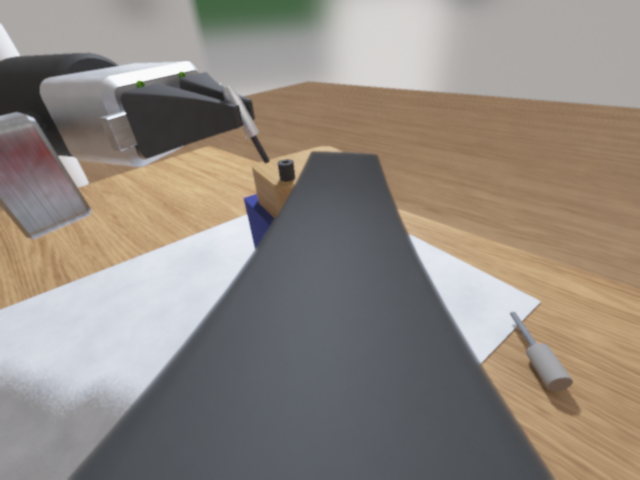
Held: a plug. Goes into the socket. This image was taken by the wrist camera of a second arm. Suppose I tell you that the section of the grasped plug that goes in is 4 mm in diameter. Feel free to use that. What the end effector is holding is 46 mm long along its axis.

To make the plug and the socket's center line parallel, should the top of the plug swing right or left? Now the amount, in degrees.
20.5 deg right
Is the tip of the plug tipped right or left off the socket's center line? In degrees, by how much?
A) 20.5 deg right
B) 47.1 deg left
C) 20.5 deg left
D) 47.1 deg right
A
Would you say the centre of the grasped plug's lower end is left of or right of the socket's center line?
Left
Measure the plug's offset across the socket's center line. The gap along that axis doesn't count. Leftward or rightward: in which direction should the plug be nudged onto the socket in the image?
Rightward
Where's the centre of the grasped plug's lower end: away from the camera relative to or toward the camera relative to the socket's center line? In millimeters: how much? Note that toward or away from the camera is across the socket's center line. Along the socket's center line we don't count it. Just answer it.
1.9 mm toward
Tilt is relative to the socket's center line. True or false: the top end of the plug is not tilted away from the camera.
False
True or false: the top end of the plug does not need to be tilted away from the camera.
True
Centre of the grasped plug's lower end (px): [267, 162]
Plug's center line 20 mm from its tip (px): [250, 132]
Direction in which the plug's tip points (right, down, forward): [0.42, 0.78, 0.46]
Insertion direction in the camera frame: [0.06, 0.82, 0.57]
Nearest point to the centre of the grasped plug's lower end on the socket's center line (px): [285, 159]
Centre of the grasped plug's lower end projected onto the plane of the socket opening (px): [268, 165]
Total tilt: 21.8 deg
